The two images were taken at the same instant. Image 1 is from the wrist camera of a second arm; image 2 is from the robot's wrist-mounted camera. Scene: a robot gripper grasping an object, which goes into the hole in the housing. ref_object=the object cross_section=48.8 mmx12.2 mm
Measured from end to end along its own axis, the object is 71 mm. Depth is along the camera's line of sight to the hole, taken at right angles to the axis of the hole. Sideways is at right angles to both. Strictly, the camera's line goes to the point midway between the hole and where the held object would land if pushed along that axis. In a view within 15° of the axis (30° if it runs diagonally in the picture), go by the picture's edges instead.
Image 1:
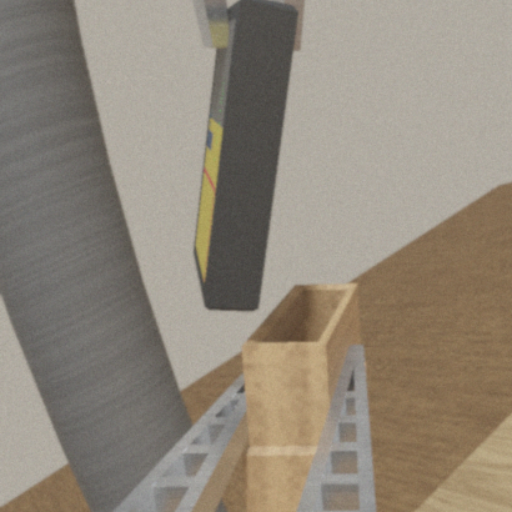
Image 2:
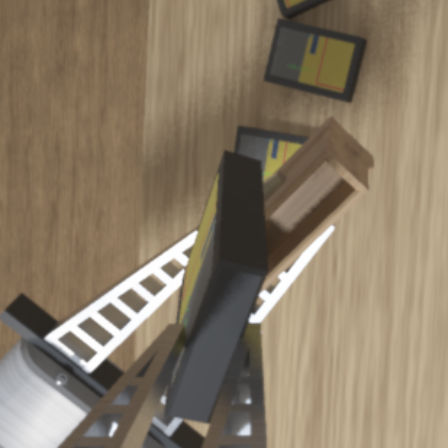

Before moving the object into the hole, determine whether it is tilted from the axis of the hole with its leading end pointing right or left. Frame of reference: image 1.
left
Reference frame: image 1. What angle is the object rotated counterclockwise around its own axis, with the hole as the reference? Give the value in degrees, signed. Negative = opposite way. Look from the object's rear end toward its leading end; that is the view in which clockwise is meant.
+24
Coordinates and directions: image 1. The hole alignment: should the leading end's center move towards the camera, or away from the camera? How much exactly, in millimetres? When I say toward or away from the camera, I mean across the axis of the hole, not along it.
away, 4.1 mm
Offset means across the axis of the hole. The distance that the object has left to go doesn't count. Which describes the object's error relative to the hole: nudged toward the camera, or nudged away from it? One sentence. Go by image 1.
It's nudged toward the camera.
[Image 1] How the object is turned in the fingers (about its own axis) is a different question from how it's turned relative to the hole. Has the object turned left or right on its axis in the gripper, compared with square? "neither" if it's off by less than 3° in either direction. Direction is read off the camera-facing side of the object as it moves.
left
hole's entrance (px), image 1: (308, 310)
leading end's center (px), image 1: (221, 281)
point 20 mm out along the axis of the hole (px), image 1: (304, 241)
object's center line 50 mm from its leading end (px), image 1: (245, 93)
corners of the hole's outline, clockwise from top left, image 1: (302, 286), (347, 286), (316, 340), (257, 341)
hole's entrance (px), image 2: (289, 226)
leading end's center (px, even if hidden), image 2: (220, 218)
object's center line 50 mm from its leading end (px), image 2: (216, 302)
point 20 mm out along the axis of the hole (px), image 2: (284, 248)
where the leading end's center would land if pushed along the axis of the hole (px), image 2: (226, 207)
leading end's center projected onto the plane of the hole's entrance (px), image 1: (225, 322)
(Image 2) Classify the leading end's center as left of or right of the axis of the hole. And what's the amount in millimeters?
left, 22.6 mm
